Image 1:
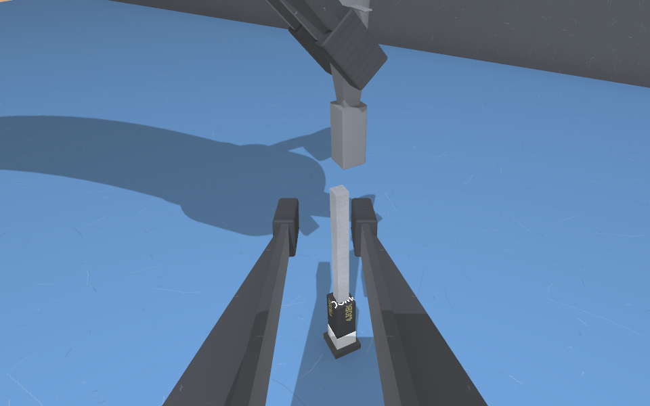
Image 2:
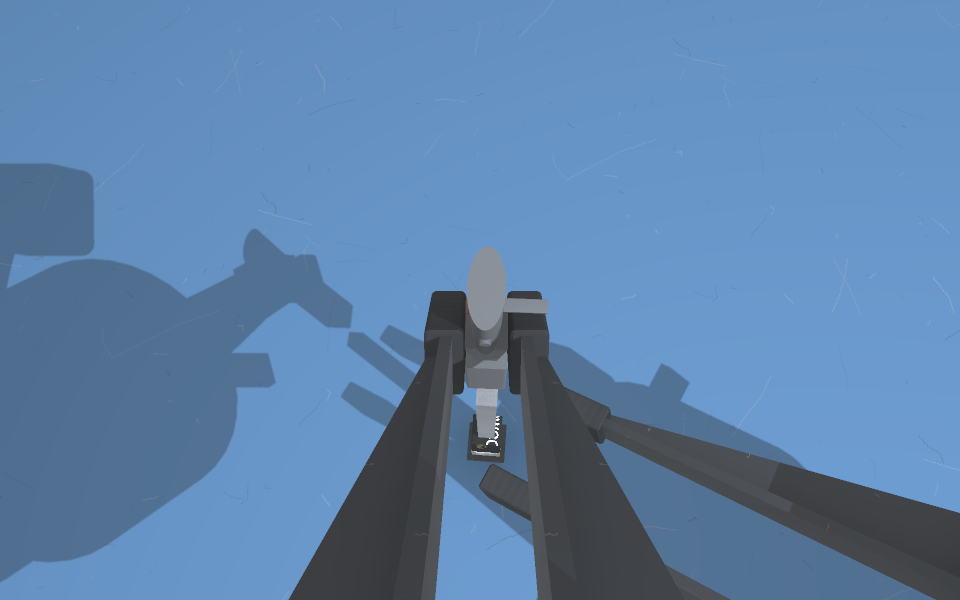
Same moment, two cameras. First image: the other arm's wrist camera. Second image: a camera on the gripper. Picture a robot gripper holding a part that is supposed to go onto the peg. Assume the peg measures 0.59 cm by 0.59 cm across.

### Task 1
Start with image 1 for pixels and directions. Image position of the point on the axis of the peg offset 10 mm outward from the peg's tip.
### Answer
[338, 168]
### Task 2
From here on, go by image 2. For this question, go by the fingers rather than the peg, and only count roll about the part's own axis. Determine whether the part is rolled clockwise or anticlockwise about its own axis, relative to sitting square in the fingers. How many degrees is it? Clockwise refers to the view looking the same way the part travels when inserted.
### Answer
Clockwise, 2.3°
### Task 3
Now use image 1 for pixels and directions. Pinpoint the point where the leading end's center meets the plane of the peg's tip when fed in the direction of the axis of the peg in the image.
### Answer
[348, 186]
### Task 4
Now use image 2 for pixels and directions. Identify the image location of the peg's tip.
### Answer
[486, 395]
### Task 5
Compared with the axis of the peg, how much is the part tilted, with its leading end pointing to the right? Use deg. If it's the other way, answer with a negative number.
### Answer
0.0
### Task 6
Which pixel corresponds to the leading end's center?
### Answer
[486, 370]
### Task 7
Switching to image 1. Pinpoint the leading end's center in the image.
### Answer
[348, 161]
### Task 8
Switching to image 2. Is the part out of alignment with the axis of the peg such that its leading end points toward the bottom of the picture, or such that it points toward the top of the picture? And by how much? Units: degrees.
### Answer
0.0°
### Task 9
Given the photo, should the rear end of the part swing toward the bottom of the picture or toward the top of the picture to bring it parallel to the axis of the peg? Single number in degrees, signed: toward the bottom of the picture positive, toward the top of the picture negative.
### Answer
0.0
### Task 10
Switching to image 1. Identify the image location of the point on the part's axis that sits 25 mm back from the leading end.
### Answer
[348, 99]
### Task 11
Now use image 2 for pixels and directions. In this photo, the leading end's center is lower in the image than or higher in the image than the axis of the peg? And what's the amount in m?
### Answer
Higher, 0.0044 m
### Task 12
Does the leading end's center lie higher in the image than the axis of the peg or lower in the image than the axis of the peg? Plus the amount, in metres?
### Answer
Higher, 0.0044 m
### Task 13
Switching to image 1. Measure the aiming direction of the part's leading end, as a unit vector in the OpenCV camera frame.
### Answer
[0.04, 0.80, 0.59]
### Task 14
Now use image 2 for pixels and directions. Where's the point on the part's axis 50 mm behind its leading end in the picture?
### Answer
[486, 313]
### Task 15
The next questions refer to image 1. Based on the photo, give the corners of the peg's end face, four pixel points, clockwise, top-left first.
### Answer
[329, 188], [342, 184], [349, 191], [335, 195]
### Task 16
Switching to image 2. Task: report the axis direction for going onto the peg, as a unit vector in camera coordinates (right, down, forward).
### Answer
[0.00, 0.32, 0.95]
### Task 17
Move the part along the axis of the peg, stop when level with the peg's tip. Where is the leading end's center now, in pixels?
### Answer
[486, 379]
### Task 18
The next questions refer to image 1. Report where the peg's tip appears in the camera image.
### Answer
[339, 190]
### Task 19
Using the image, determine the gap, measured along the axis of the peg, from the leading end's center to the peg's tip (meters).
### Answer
0.0119 m
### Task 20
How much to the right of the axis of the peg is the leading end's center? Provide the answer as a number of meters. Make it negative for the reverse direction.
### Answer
+0.0037
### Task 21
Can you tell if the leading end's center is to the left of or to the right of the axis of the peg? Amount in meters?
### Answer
Right, 0.0037 m
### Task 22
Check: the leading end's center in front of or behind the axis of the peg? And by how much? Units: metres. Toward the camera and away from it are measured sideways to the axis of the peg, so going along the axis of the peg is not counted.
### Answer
Behind, 0.0024 m
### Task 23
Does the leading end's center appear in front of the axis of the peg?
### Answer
No
